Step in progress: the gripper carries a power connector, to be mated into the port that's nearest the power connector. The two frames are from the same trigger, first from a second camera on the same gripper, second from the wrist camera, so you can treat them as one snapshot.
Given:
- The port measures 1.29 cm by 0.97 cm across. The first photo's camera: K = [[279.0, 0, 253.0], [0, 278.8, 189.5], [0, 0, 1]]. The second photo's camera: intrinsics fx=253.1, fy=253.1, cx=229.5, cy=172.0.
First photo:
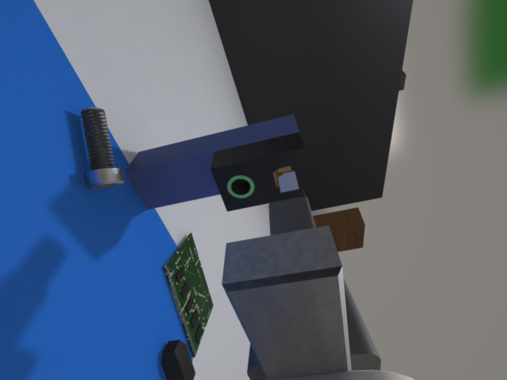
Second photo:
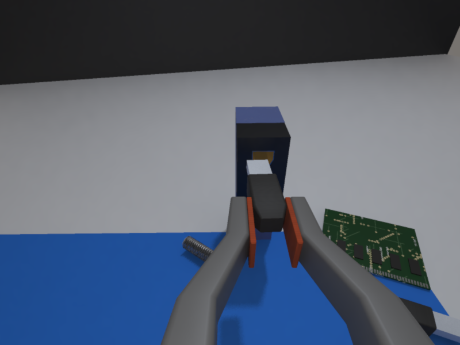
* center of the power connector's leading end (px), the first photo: [287, 181]
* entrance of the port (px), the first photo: [283, 177]
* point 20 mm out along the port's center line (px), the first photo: [287, 198]
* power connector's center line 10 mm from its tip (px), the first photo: [290, 193]
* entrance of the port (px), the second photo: [262, 158]
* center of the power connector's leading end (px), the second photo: [256, 166]
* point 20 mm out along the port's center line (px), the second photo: [266, 176]
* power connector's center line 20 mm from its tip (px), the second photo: [261, 186]
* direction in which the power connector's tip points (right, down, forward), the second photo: [-0.05, -0.56, 0.83]
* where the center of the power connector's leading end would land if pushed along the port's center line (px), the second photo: [255, 155]
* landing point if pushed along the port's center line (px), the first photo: [285, 169]
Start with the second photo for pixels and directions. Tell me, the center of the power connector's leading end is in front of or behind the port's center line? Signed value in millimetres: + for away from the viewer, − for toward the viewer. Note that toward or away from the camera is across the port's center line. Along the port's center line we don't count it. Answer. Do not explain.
-3.1
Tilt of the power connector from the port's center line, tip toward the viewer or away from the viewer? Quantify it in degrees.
0 deg
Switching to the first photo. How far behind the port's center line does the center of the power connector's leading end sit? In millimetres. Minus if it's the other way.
-5.1
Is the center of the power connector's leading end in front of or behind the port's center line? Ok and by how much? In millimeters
5.1 mm in front
